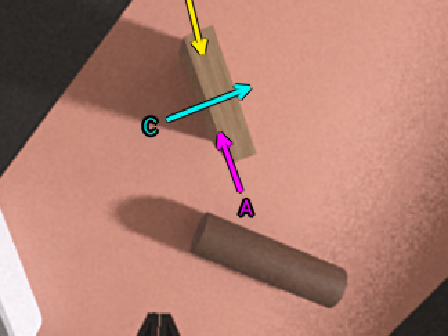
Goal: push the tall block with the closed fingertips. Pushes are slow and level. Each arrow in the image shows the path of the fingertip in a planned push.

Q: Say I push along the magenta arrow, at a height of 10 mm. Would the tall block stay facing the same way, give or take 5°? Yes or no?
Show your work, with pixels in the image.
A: The push goes from [240, 190] to [220, 135].
In the image, it goes mostly up.
The center of mass is at [211, 95]. Projected to the push's height, it's at [205, 94].
The push's line passes through the center of mass.
Pushing up, through the center of mass, slides it with almost no turn.
Answer: Yes
